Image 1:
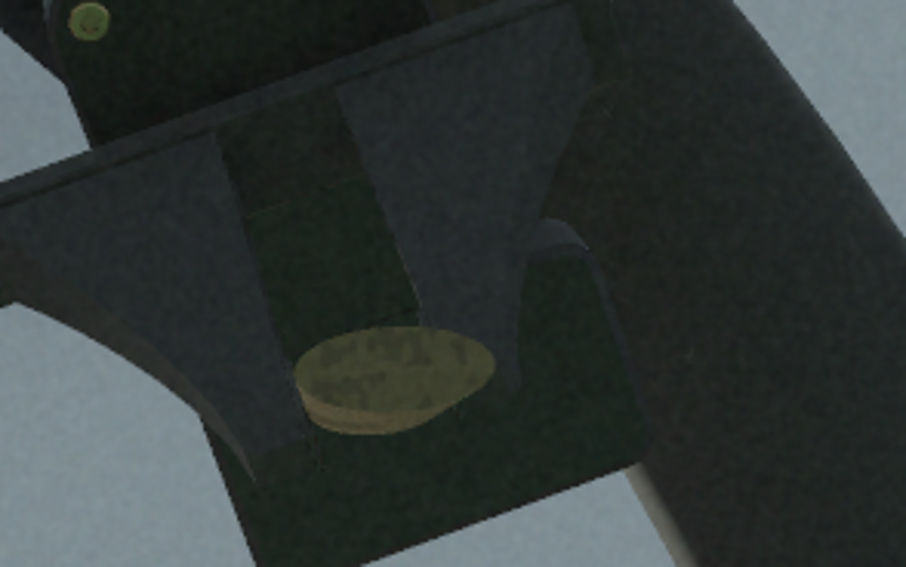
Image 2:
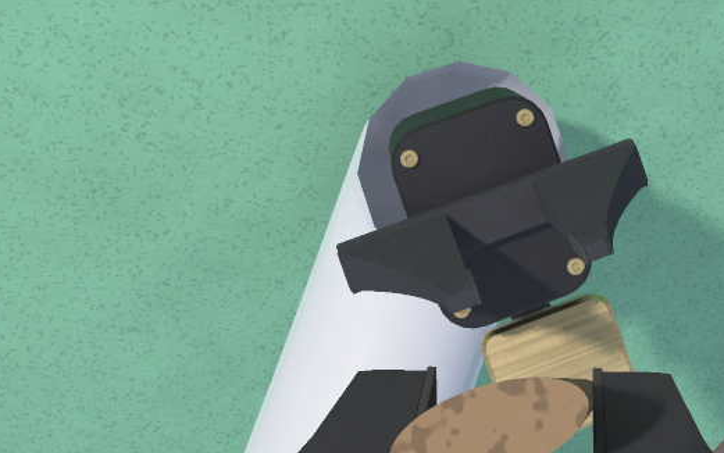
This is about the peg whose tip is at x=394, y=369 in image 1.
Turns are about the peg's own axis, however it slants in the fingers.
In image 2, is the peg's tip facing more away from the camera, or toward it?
away

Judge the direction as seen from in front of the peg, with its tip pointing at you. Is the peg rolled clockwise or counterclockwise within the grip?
clockwise

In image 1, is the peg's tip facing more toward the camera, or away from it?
toward
